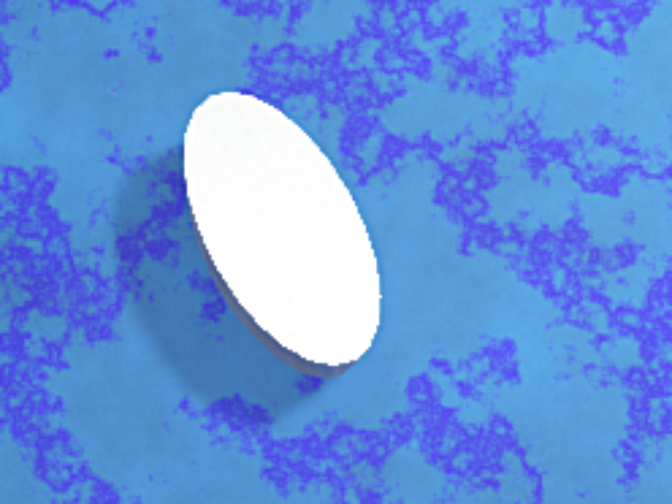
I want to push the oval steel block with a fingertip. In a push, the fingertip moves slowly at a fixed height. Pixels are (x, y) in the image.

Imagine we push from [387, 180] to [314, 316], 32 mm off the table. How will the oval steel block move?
It slides, and turns clockwise by about 35° (seen from above).
